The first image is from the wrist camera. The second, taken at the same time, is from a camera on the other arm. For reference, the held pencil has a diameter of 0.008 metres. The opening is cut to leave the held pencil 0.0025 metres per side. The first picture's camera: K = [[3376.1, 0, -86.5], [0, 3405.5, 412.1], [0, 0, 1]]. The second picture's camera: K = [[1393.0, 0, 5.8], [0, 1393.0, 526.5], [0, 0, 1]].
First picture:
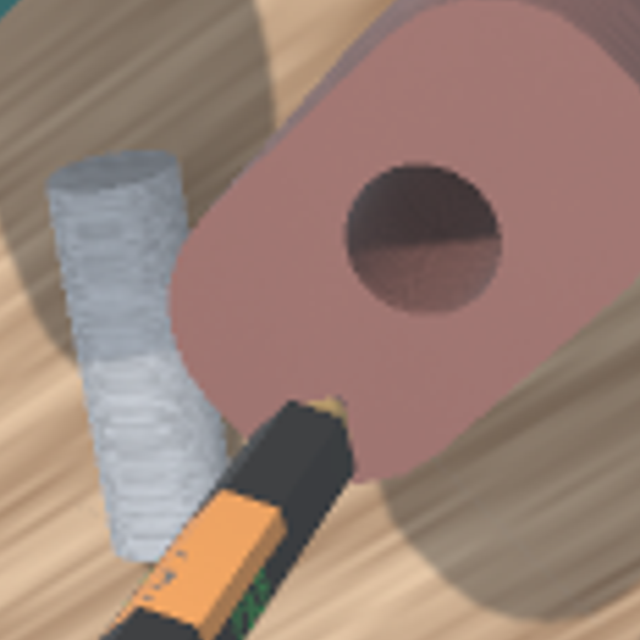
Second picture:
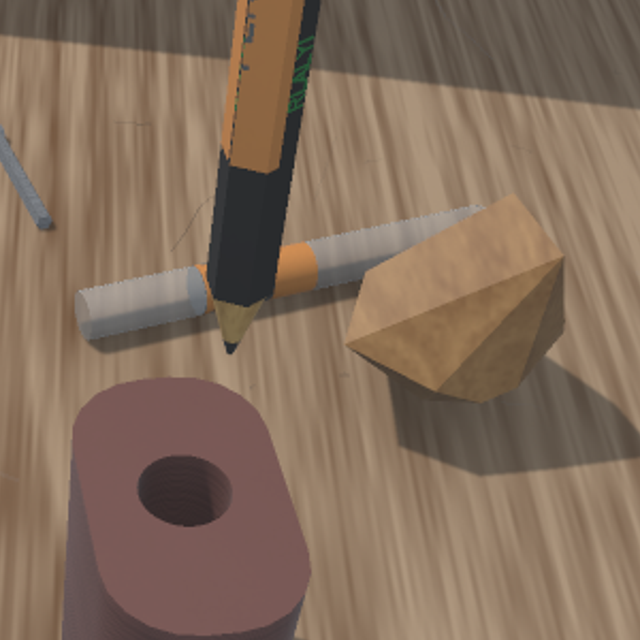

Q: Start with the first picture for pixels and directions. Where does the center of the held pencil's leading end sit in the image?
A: (339, 402)

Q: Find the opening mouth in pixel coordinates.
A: (422, 240)

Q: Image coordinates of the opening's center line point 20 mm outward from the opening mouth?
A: (365, 325)

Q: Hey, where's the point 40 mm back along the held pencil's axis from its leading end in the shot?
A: (190, 615)

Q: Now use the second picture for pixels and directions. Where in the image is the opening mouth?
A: (184, 490)

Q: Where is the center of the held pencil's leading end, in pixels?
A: (229, 352)

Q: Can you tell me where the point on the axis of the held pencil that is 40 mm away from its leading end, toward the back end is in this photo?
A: (272, 45)

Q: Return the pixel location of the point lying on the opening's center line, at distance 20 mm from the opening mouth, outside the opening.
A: (200, 383)

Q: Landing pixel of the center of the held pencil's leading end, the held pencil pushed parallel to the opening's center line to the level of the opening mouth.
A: (204, 503)

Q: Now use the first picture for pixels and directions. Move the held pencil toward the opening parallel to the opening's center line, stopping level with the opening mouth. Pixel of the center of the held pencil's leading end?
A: (419, 279)

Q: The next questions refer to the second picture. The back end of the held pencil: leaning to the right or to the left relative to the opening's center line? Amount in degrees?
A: Left, 1 deg

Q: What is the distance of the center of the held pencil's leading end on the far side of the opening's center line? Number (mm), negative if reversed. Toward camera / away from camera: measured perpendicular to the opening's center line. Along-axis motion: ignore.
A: -1.8

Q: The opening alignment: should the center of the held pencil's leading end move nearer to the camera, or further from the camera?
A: Further
